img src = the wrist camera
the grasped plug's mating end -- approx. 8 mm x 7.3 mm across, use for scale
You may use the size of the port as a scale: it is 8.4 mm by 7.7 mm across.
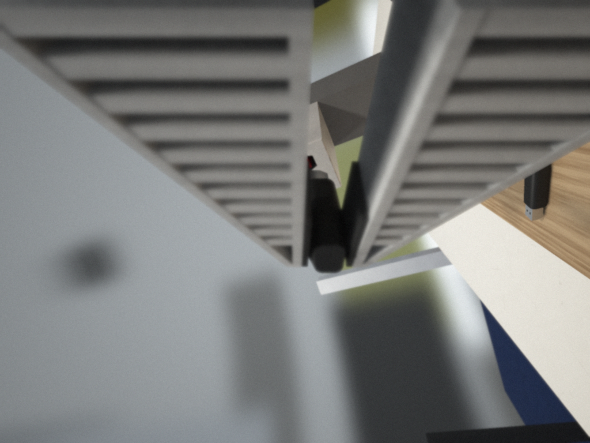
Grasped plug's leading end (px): (317, 179)
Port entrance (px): (307, 163)
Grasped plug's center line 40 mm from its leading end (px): (326, 239)
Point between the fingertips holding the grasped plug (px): (324, 239)
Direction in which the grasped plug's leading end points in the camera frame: [0.01, -0.54, 0.84]
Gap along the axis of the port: 22.3 mm
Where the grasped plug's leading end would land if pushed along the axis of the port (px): (315, 150)

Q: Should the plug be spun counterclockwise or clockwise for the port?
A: Counterclockwise

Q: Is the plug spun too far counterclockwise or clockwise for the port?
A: Clockwise

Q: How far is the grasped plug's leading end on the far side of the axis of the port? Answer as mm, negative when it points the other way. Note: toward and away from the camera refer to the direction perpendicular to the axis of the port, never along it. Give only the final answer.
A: -6.7

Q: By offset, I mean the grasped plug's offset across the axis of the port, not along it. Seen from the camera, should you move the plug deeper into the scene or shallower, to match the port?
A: Deeper

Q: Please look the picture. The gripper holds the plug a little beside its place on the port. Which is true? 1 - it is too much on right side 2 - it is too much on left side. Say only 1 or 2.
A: 1

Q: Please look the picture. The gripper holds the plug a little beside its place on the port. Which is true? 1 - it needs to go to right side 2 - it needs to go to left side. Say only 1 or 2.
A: 2

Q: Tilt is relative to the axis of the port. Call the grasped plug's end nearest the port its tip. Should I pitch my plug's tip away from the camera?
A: No.

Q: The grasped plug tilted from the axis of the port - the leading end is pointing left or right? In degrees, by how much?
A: Left, 1°
